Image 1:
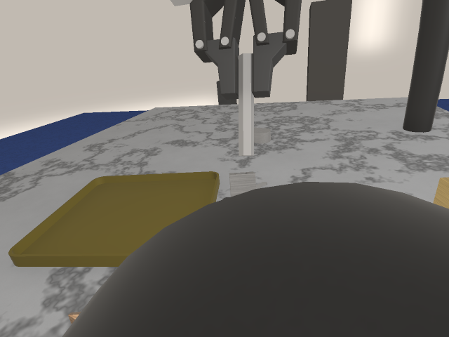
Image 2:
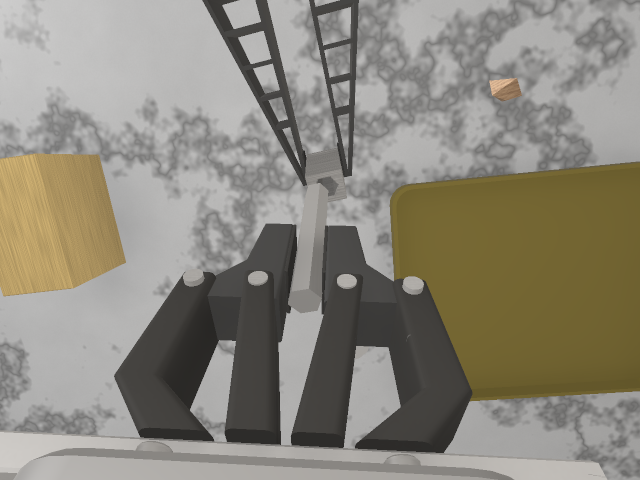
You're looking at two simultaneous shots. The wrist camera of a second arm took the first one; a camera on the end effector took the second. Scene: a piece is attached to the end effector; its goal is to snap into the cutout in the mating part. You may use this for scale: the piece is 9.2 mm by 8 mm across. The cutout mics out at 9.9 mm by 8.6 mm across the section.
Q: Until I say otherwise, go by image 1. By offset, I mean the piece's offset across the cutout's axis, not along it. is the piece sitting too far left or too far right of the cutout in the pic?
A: too far right

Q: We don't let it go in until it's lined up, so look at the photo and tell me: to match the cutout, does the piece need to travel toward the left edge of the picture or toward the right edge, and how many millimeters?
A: Toward the left edge, 3 mm

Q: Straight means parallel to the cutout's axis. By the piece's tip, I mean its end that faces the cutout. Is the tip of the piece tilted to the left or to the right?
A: The tip is tilted to the left.

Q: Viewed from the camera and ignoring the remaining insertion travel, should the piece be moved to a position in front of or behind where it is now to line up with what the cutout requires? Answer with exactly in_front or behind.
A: behind

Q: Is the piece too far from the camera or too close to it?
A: Too close to the camera, by 3 mm.

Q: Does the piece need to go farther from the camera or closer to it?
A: Farther from the camera, by 3 mm.
